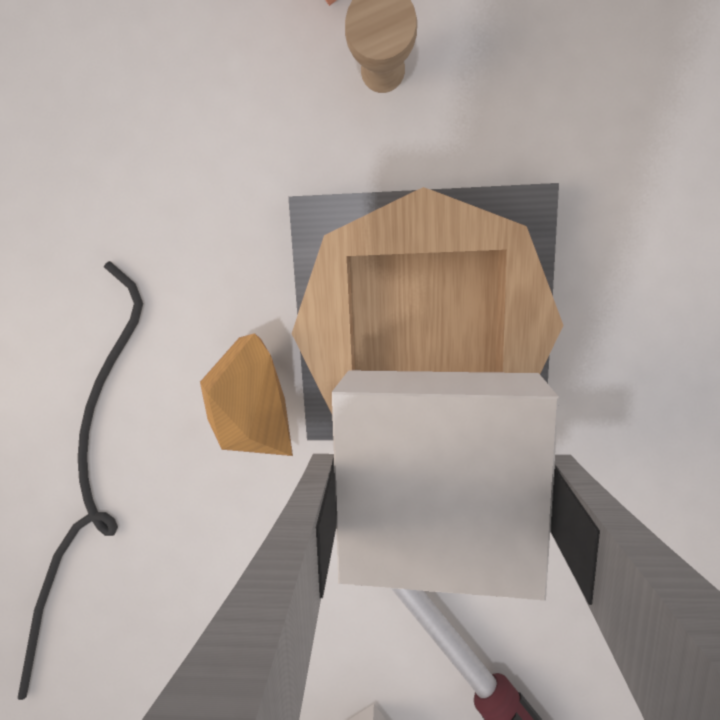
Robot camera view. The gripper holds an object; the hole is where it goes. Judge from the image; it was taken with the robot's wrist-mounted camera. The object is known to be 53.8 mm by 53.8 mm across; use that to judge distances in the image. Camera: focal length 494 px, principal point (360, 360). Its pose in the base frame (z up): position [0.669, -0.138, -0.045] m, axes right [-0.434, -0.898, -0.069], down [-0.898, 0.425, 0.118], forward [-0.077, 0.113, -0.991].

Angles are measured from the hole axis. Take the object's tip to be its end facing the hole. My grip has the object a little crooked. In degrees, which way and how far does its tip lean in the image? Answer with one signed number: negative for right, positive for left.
-4.1°

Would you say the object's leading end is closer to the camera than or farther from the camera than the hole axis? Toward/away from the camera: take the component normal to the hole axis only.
Farther

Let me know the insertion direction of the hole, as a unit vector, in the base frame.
[0.13, -0.06, -0.99]

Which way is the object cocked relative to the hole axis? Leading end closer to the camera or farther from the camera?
Farther

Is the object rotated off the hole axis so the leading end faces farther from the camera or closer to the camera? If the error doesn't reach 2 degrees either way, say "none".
Farther

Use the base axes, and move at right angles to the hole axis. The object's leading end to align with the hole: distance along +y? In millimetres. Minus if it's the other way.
-11.5

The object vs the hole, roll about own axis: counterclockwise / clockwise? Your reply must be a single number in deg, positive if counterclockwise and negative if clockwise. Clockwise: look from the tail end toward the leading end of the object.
-1.0

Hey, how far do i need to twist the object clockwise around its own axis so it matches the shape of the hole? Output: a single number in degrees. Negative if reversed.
-1.0

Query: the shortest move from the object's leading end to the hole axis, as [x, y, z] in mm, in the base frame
[28.6, -11.5, 4.4]

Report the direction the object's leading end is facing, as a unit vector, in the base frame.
[0.04, -0.11, -0.99]
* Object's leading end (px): (439, 459)
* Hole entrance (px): (426, 331)
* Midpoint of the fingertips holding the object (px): (438, 481)
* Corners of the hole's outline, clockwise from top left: (346, 256), (506, 249), (501, 401), (353, 404)
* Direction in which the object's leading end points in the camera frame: [0.15, -0.20, 0.97]

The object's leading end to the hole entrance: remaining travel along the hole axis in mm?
Hard to tell when looking along the axis: roughly 24 to 43 mm. A side view would help.
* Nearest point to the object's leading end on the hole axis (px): (435, 358)
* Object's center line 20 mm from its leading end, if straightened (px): (446, 493)
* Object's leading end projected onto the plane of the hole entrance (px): (429, 412)
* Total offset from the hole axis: 31.1 mm
